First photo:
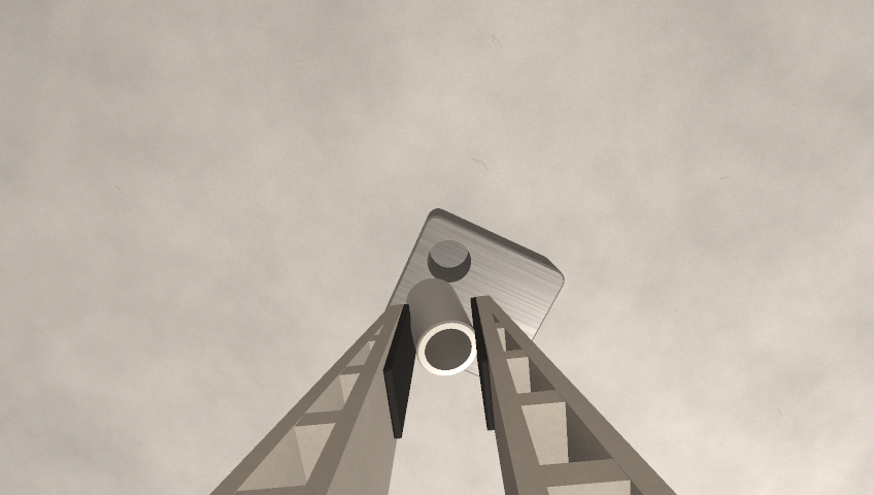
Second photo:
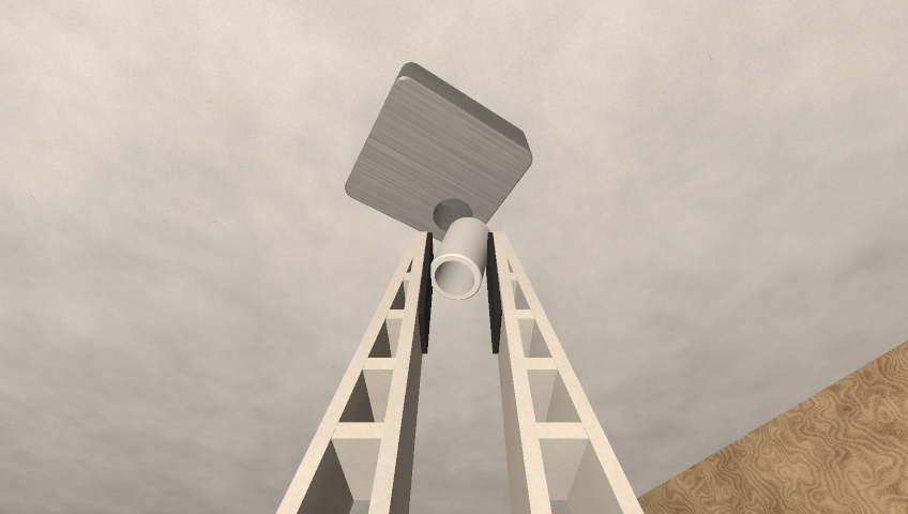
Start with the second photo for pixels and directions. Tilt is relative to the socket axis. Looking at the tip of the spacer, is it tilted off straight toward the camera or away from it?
Away
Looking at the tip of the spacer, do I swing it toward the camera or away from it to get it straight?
Toward
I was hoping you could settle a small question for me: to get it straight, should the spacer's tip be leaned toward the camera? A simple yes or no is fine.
Yes
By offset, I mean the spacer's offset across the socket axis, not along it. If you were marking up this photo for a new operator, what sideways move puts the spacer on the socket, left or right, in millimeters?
Left, 6.8 mm
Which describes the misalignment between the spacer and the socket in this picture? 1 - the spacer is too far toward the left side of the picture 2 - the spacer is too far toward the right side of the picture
2
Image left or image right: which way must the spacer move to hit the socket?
Image left
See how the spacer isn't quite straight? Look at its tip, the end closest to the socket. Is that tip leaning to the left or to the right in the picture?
Right
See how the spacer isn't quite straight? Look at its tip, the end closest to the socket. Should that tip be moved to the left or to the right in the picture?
Left
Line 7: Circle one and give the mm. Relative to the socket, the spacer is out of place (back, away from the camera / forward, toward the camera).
Forward, toward the camera, 6.5 mm
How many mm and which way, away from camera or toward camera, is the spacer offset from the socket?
6.5 mm toward the camera.
